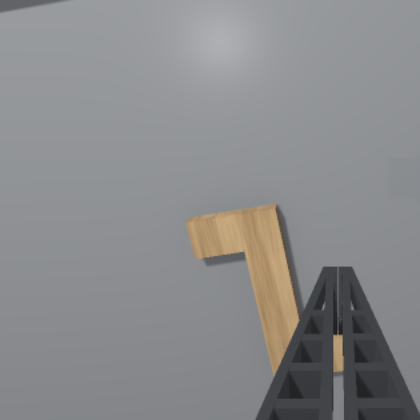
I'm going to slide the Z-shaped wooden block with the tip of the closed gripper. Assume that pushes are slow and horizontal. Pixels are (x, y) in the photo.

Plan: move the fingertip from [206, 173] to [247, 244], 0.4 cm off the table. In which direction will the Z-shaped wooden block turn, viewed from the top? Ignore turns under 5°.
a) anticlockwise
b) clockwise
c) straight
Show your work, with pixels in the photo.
In the photo, it goes mostly down.
The center of mass is at [276, 295].
The push's line passes through the center of mass.
Pushing down, through the center of mass, slides it with almost no turn.
Answer: c
